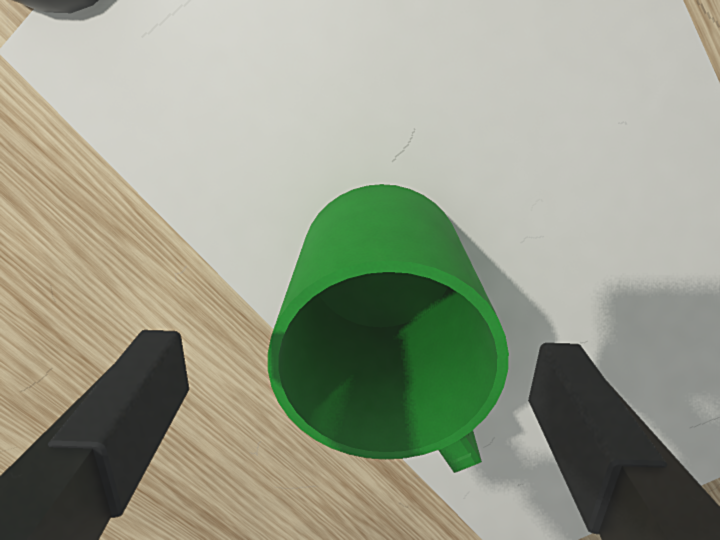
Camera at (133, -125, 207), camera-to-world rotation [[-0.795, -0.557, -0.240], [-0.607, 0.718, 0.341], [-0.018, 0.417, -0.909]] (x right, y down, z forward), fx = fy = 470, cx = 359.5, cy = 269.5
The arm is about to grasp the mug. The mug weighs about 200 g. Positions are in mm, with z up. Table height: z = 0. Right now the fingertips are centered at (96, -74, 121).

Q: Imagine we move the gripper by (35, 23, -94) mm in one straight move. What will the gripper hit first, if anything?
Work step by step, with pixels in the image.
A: Path of the gripper's tip: (359, 367) to (260, 219)
Height above the table: 121 mm to 28 mm
After 40 mm, a finger hits the mug at (466, 299).
Answer: The mug
